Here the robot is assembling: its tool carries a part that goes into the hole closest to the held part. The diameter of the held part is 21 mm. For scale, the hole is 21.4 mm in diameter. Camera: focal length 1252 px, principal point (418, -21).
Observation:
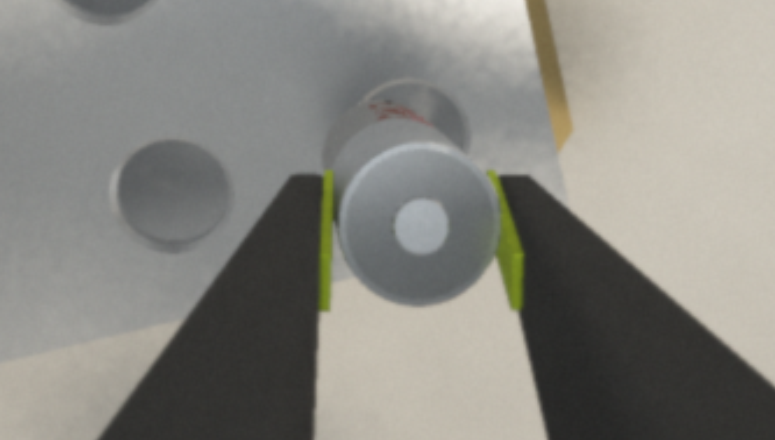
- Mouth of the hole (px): (409, 138)
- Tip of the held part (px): (379, 156)
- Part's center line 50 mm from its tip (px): (405, 199)
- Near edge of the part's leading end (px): (372, 99)
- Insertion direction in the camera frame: [-0.06, -0.20, 0.98]
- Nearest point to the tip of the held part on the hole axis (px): (412, 157)
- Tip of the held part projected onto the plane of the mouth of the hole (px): (378, 137)
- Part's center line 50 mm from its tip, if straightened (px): (388, 275)
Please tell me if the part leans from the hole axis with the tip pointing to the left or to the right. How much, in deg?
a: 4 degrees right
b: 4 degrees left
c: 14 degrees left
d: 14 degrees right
b
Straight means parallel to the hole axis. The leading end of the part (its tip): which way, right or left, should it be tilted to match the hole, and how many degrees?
Right, 4°
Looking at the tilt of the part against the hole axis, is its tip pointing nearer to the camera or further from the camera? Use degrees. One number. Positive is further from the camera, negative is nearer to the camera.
12
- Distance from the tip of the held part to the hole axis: 6 mm
